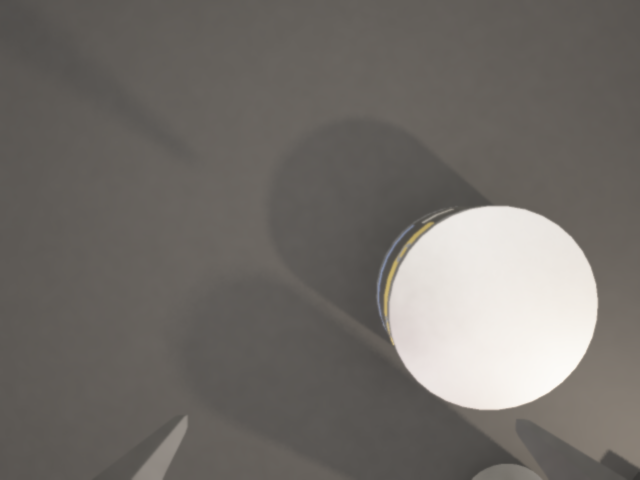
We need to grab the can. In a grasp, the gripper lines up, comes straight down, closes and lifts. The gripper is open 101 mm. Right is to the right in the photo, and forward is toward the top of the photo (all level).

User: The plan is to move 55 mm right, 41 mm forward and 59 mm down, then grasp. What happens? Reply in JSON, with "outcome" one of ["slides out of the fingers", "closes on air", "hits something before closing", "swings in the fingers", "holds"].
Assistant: {"outcome": "holds"}

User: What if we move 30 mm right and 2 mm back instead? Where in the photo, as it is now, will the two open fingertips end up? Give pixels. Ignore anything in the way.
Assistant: (284, 427) and (612, 431)

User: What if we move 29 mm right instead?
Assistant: (282, 420) and (610, 424)

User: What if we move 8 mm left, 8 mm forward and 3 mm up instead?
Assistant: (155, 400) and (493, 404)
